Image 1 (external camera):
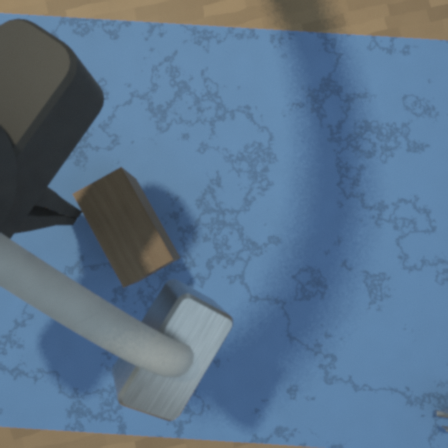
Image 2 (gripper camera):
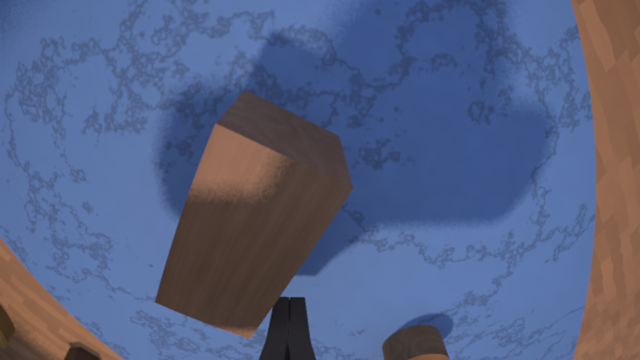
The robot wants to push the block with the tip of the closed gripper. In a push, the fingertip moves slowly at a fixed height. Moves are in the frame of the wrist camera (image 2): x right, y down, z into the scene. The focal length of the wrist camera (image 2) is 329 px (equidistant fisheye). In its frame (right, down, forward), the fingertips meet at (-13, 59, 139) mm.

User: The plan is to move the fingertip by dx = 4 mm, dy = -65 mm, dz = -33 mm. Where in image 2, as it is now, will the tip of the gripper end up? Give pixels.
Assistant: (292, 161)

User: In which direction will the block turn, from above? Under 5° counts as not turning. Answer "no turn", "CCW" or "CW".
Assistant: CCW
